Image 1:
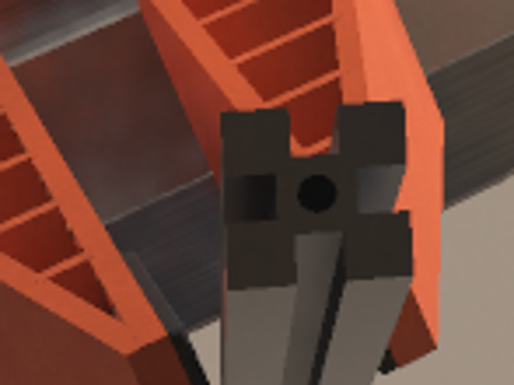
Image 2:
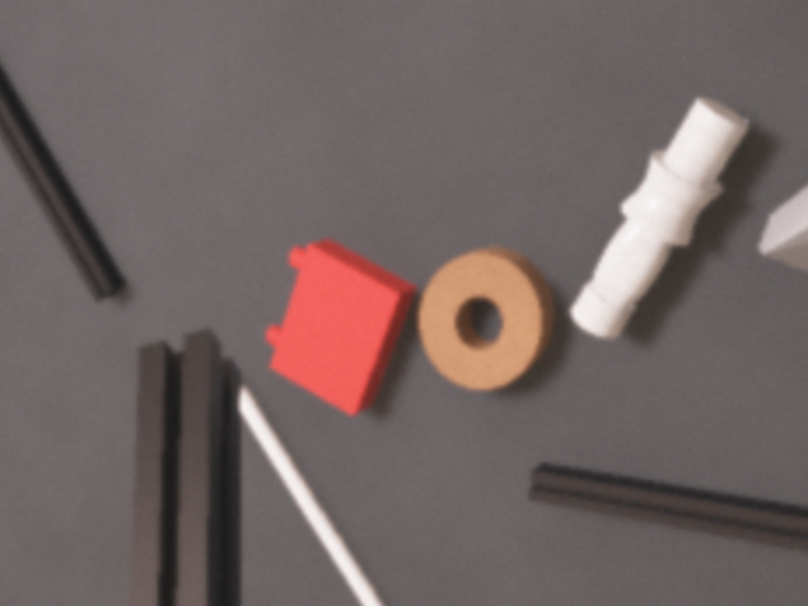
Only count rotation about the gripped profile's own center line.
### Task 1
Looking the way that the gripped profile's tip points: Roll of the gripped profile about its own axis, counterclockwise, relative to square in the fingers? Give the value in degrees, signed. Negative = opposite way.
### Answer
22
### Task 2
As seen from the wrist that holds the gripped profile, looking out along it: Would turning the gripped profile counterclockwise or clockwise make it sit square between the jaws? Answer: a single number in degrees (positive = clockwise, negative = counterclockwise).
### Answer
22
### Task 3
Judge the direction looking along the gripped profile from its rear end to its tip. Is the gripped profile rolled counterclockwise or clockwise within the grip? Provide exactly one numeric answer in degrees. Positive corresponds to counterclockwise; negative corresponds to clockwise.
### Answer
22
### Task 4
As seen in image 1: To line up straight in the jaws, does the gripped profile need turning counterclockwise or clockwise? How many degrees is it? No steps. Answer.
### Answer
Counterclockwise, 22°
